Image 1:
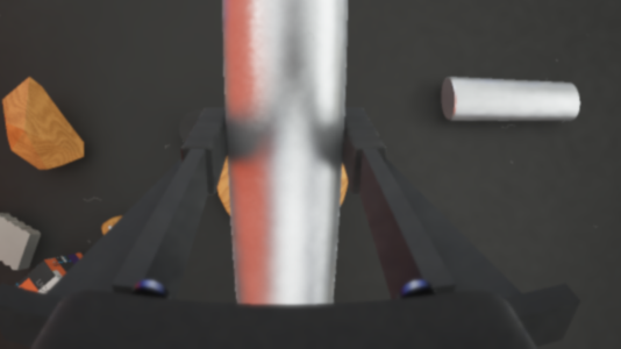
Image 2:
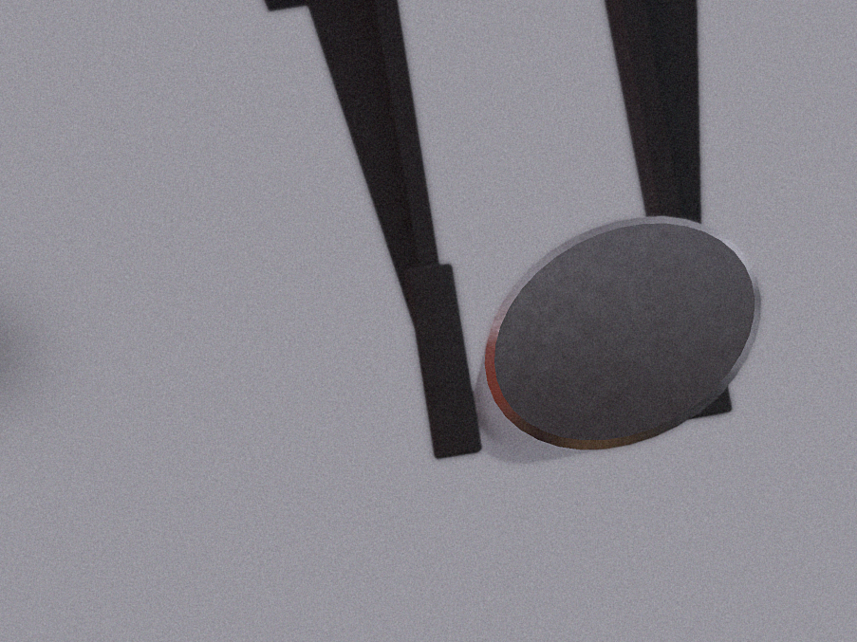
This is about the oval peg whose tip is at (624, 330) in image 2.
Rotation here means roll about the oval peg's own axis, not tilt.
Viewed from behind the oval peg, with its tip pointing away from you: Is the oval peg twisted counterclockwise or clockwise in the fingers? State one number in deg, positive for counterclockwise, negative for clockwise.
-19

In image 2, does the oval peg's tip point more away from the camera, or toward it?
Toward

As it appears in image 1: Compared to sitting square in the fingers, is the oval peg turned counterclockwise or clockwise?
Clockwise

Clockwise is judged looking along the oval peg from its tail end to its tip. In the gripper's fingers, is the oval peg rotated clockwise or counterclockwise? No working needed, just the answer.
Clockwise
